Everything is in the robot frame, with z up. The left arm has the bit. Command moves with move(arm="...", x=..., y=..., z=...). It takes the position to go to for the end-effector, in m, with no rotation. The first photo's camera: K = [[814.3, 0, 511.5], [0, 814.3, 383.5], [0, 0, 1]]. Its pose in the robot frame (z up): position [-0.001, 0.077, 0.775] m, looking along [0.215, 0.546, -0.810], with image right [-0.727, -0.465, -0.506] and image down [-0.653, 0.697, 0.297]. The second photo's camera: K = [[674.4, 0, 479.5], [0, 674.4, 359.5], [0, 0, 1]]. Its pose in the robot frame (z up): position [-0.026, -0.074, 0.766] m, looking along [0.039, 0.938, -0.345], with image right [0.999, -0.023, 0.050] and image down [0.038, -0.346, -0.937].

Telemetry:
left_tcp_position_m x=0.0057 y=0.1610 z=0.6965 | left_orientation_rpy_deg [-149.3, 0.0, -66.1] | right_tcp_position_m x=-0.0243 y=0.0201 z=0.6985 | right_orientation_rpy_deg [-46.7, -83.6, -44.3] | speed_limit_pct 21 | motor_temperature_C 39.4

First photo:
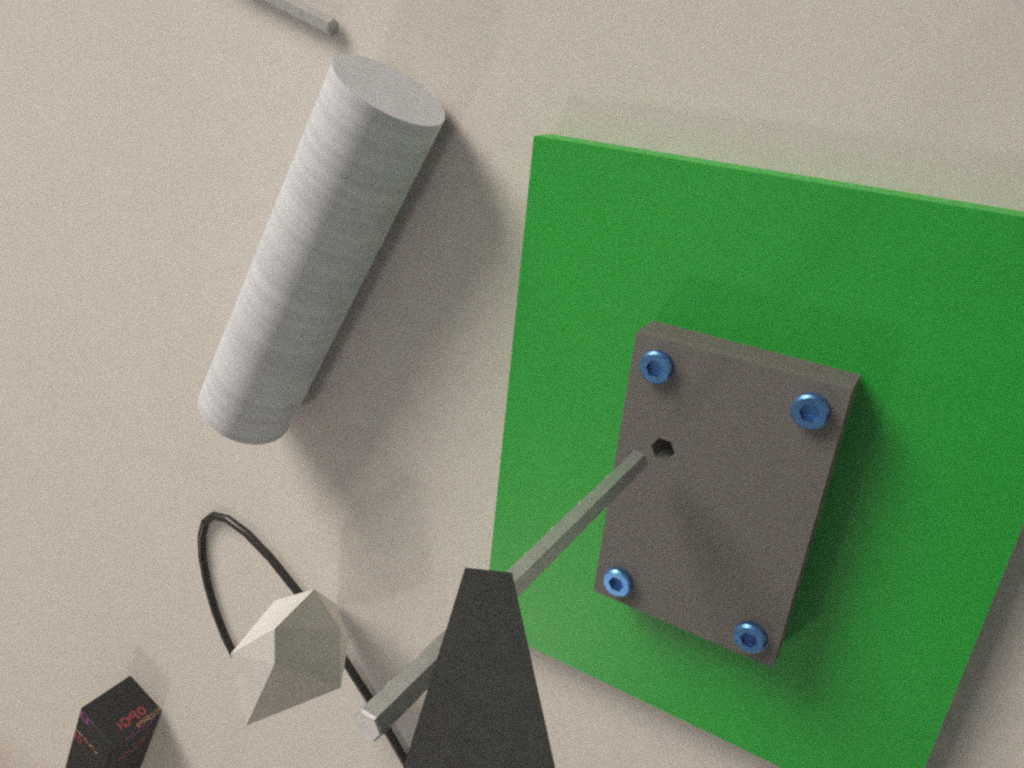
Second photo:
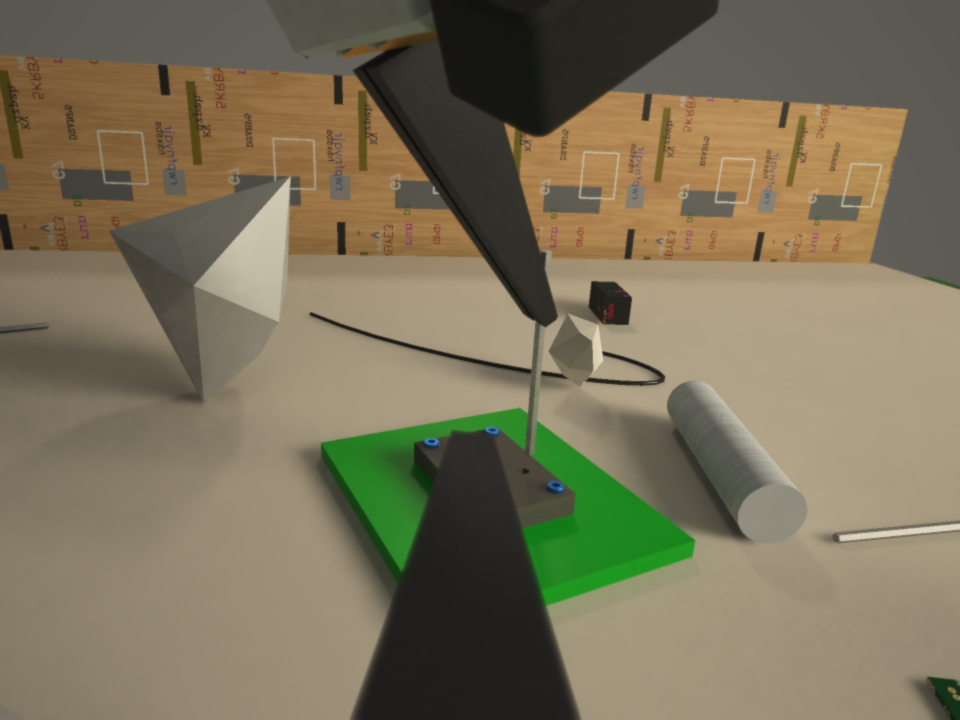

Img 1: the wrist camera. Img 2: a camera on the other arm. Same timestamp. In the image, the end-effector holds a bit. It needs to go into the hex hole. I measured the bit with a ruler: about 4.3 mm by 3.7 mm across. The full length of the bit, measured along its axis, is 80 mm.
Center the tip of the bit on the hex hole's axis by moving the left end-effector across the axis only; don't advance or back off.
move(arm="left", x=0.0038, y=0.1599, z=0.6965)
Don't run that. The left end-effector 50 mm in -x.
move(arm="left", x=-0.0443, y=0.1610, z=0.6965)
